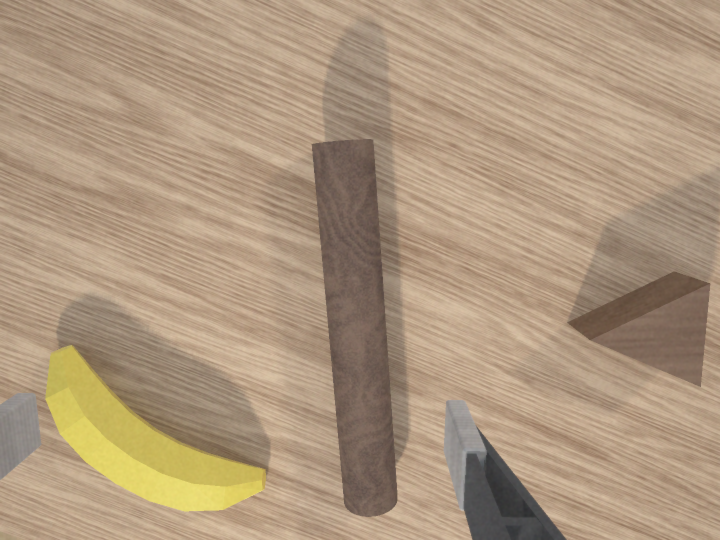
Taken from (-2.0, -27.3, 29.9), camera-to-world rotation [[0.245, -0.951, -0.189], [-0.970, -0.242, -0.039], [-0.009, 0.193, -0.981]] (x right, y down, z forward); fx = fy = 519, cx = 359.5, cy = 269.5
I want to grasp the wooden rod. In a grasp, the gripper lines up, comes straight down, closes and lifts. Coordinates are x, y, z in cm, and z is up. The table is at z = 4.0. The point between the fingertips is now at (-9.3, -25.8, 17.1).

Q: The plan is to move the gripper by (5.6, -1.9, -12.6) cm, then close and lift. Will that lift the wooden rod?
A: Yes.
